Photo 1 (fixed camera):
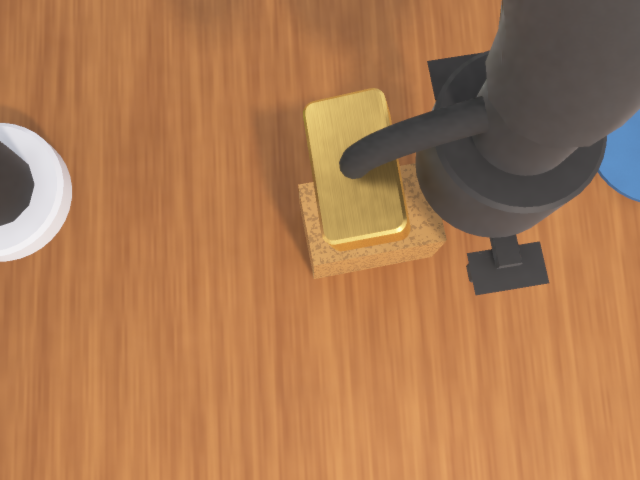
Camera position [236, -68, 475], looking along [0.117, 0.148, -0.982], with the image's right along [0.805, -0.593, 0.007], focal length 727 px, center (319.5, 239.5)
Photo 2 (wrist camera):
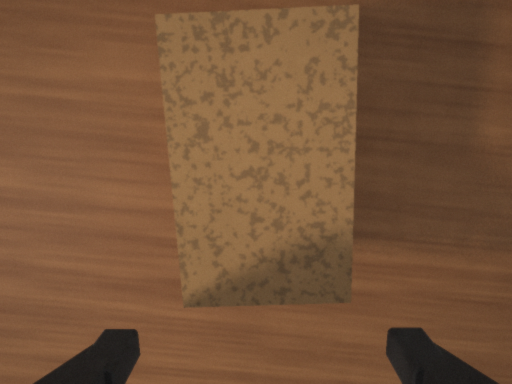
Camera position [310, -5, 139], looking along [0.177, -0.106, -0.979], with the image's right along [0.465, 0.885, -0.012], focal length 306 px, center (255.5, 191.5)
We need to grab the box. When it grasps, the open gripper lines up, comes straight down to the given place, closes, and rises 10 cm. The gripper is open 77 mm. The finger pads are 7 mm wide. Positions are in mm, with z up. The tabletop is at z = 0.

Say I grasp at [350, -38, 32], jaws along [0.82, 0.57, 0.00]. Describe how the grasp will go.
It slips out as the fingers close.
